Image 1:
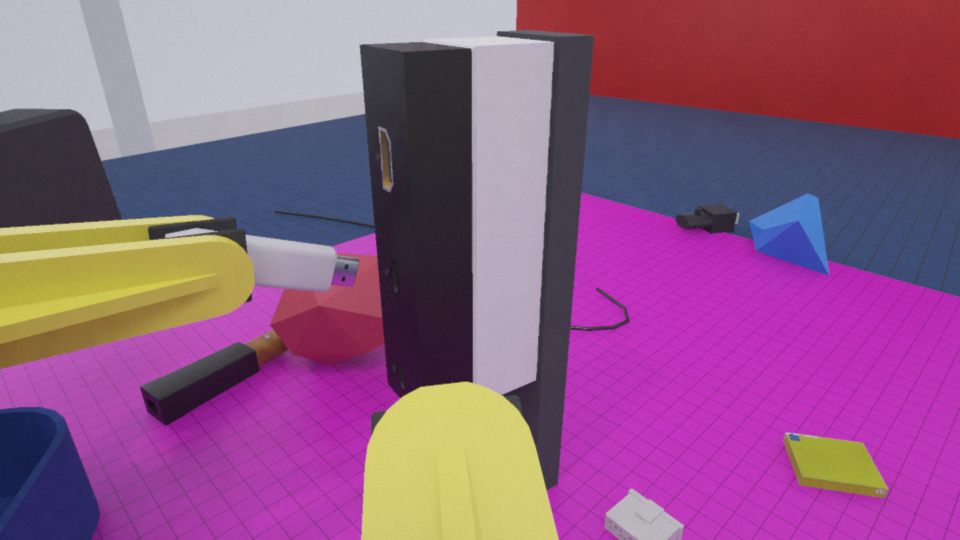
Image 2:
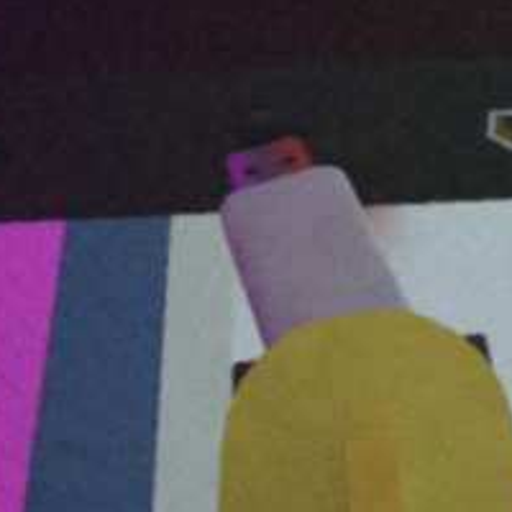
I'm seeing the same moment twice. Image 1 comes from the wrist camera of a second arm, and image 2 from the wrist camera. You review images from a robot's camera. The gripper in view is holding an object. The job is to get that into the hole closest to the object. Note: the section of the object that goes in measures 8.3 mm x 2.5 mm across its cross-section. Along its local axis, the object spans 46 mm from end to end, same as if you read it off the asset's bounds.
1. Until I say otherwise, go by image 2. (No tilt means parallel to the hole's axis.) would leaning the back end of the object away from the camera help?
yes
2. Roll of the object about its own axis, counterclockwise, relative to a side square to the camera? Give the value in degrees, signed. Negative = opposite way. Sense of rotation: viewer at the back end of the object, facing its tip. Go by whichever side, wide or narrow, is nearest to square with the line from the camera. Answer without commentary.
-9.1
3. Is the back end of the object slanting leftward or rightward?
It slants rightward.
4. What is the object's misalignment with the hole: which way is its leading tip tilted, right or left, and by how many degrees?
Left, 17.9 degrees
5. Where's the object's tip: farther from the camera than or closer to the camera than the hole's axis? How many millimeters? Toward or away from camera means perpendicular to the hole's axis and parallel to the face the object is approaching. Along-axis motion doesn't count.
7.1 mm closer
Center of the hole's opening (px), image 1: (394, 278)
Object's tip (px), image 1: (355, 272)
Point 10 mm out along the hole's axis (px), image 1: (359, 287)
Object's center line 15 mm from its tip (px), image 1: (299, 266)
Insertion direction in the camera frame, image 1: [0.83, -0.24, 0.50]
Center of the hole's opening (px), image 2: (266, 140)
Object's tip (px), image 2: (263, 153)
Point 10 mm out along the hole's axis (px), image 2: (261, 213)
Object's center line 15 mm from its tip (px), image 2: (309, 261)
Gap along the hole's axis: 8.2 mm
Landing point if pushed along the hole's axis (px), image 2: (267, 94)
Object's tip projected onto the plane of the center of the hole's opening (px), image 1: (383, 265)
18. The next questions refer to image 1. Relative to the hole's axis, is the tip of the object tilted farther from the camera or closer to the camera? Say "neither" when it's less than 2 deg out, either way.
Farther
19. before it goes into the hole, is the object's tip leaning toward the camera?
no
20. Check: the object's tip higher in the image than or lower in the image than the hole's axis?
Higher
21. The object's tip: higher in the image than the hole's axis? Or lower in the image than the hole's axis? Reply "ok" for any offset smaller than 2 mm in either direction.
Higher
